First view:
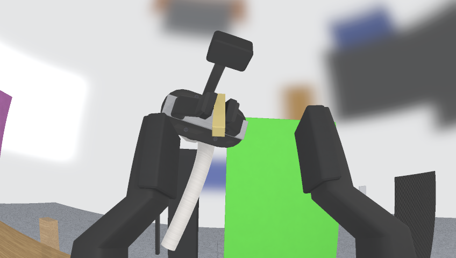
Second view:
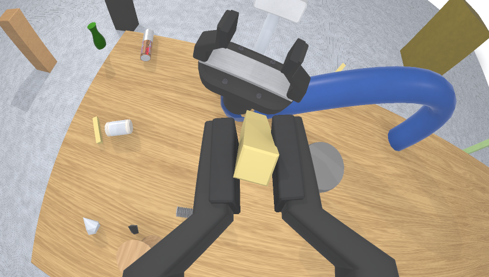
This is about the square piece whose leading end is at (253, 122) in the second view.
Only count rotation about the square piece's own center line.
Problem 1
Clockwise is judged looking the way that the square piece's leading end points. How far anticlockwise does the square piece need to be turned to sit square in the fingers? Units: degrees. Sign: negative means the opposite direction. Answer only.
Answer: 20
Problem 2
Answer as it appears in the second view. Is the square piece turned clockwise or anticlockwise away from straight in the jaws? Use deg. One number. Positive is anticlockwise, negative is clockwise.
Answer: -20
